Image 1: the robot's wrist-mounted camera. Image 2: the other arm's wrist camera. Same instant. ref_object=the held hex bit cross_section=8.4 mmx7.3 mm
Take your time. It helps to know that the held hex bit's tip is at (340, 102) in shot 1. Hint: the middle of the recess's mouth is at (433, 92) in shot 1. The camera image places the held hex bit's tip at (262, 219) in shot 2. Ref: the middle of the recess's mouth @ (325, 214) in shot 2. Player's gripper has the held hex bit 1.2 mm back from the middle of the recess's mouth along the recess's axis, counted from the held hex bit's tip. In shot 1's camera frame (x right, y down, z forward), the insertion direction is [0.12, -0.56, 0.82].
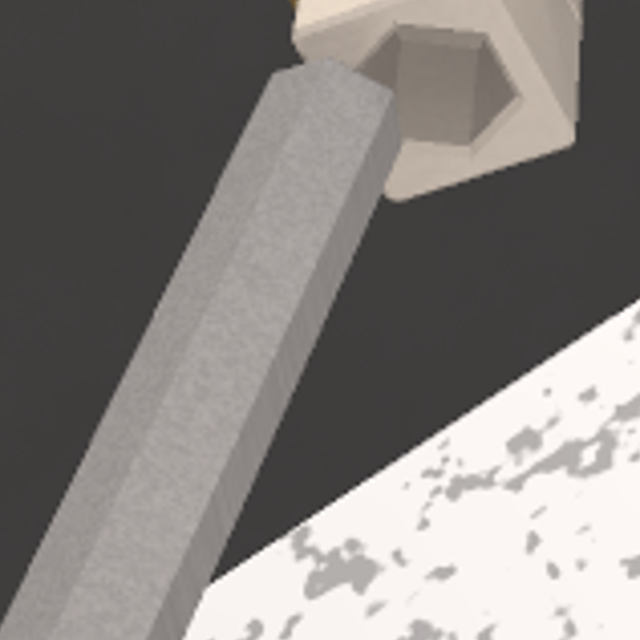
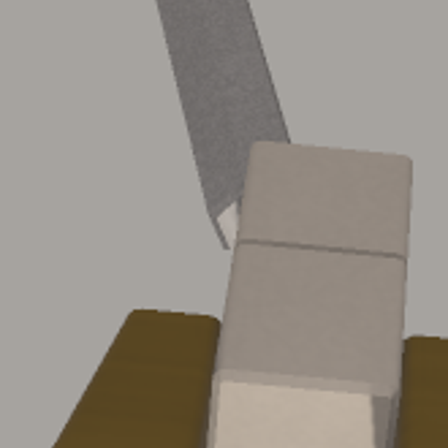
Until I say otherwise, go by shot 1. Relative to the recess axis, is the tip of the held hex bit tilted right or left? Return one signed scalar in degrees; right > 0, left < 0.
13
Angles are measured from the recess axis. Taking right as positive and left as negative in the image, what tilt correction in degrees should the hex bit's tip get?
-13°
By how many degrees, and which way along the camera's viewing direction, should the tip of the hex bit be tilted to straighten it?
12° away from the camera
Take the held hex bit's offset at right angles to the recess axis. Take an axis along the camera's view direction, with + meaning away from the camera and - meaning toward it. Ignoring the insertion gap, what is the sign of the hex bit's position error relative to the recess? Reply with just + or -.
+
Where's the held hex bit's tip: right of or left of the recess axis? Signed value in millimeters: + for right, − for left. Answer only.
-5.2
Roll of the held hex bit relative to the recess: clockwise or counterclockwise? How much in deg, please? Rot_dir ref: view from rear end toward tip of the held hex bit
21° clockwise
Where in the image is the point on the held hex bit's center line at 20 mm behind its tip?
(216, 369)
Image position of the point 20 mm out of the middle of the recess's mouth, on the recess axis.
(407, 324)
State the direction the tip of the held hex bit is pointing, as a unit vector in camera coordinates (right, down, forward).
[0.35, -0.67, 0.66]
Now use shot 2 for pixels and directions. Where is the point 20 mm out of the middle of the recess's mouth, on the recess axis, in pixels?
(343, 56)
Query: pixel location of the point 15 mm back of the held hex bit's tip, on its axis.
(227, 91)
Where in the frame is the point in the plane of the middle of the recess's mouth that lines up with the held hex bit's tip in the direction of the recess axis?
(260, 230)
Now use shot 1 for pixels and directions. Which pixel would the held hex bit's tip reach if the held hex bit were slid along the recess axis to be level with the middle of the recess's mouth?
(342, 89)
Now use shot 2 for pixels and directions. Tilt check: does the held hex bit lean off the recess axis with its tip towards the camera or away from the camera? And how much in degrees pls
2° away
